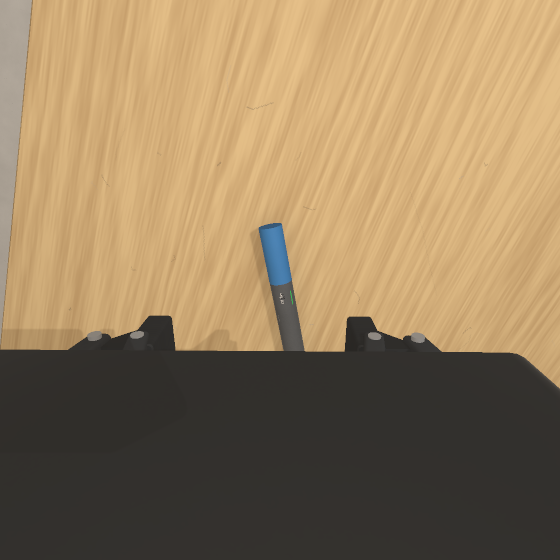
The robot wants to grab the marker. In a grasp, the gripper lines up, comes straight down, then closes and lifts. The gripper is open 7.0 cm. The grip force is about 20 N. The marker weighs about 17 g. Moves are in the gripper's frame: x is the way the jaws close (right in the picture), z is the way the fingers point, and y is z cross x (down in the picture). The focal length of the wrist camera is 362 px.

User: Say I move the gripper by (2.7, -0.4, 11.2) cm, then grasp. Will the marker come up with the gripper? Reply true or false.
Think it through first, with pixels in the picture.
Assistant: Open fingertips: (258, 256) and (359, 256)
Their height above the table: 0.7 cm
Way in: clear.
The fingers overlap it by 0.9 cm from their tips.
Width at the pads: 1.5 cm
Once gripped, the pads press on it head-on.
Weight: about 17 g
Center of mass: (287, 317), 4.8 cm horizontally from the middle of where it's gripped
The pads can hold that.
Answer: true

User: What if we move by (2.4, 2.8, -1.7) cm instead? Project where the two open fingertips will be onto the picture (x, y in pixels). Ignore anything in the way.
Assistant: (230, 425) and (408, 426)

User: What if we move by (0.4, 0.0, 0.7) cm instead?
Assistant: (189, 333) and (352, 334)

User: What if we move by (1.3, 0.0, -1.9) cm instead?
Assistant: (196, 367) and (389, 369)

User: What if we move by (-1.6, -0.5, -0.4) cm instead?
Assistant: (131, 335) and (308, 336)
